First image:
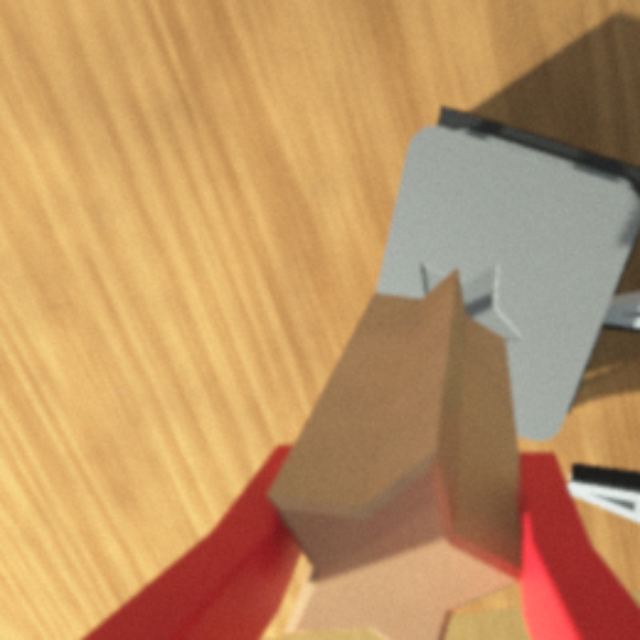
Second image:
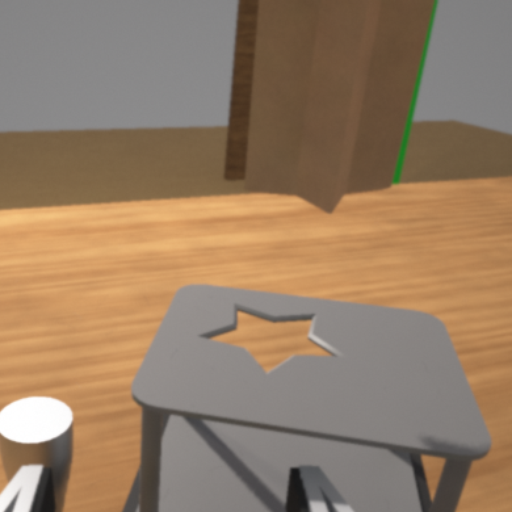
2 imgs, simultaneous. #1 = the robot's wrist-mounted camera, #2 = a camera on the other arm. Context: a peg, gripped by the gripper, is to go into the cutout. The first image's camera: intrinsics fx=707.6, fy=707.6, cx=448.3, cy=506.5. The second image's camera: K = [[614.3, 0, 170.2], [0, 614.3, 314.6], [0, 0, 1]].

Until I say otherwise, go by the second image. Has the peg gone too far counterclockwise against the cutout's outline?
Yes
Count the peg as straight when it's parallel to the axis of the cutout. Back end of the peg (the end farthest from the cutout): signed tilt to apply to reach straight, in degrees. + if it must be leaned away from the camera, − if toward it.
10°
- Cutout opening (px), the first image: (461, 318)
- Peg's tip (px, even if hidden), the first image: (433, 336)
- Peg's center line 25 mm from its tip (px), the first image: (427, 369)
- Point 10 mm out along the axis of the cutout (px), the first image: (454, 325)
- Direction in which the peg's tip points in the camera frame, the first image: [0.04, -0.50, 0.86]
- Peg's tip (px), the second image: (311, 182)
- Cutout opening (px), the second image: (271, 334)
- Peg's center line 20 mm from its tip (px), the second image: (324, 97)
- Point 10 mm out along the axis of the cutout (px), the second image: (276, 301)
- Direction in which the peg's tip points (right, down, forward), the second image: [0.00, 0.80, 0.60]
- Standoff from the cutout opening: 42 mm
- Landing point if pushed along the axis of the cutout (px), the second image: (289, 336)
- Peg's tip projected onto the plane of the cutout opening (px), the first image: (464, 303)
